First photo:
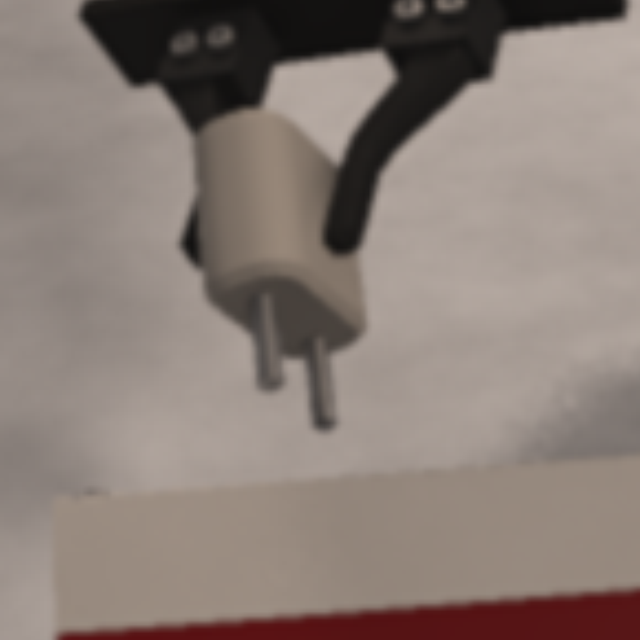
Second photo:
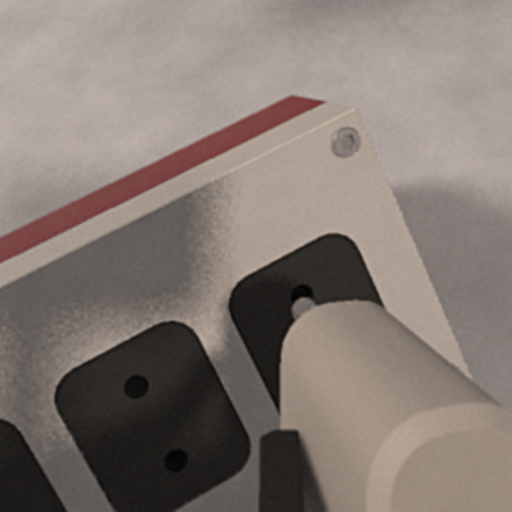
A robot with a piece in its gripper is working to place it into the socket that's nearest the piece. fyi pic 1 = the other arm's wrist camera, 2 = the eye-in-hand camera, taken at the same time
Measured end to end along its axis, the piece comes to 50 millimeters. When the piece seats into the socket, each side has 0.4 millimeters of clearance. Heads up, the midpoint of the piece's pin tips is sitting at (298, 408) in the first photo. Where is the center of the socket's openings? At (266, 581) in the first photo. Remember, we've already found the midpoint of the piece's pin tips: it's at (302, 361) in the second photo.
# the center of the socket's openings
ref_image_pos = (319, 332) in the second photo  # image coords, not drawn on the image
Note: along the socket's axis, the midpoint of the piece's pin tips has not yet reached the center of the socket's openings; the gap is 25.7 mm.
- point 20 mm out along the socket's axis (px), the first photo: (259, 469)
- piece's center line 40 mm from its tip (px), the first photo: (276, 203)
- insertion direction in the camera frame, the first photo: [0.09, 0.92, -0.37]
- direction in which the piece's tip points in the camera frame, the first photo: [0.13, 0.92, -0.37]
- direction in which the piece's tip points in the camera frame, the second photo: [-0.26, -0.07, 0.96]
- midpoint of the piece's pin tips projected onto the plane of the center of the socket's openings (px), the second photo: (269, 306)
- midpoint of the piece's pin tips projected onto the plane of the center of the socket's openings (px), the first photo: (309, 554)
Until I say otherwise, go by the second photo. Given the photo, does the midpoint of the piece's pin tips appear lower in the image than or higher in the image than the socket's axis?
higher
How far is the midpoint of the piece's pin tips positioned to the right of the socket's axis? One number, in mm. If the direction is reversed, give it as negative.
-11.3
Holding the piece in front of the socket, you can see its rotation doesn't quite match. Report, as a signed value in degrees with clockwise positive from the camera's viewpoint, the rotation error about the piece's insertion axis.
+25 degrees
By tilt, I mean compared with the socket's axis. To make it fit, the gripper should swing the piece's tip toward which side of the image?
Right
